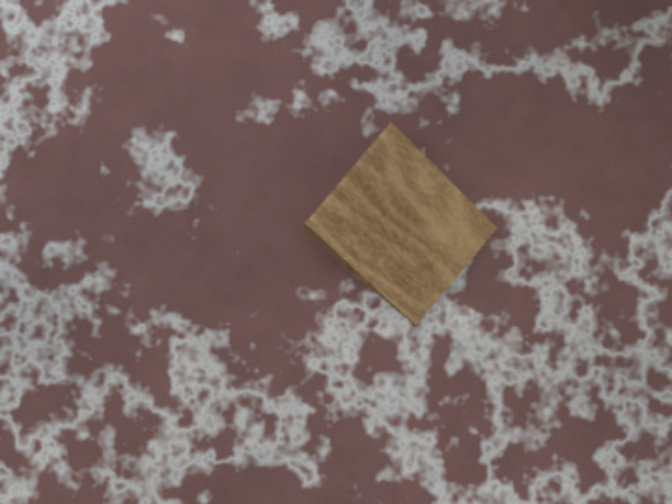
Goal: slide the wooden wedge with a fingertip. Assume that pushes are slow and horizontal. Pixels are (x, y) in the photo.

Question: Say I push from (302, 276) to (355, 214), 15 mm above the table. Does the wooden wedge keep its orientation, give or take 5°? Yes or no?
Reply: No
